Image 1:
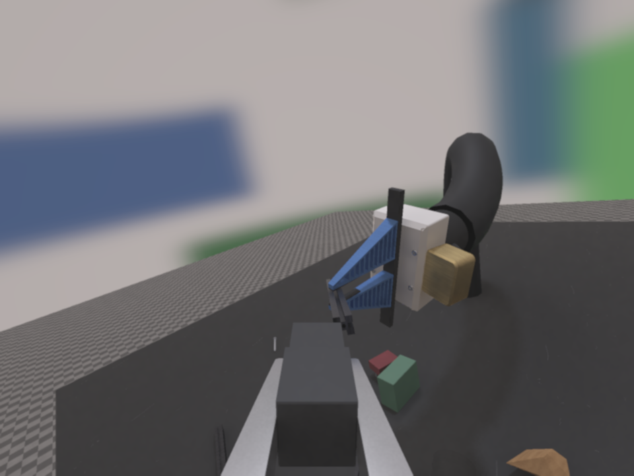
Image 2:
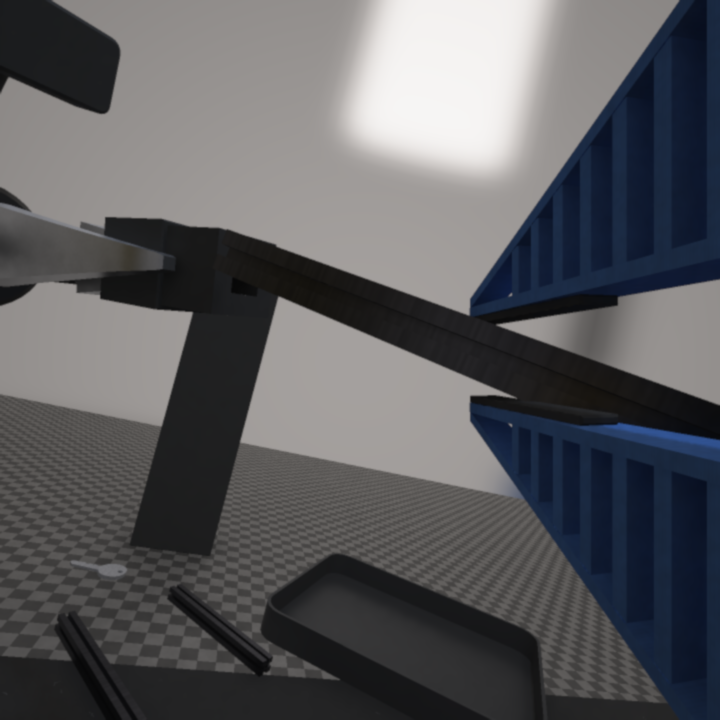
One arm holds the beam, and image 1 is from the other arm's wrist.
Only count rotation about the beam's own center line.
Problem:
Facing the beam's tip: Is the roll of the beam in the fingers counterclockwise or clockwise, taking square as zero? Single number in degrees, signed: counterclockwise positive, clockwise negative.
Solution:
6.9

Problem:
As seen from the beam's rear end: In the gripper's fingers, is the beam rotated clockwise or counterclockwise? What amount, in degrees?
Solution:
6.9° clockwise
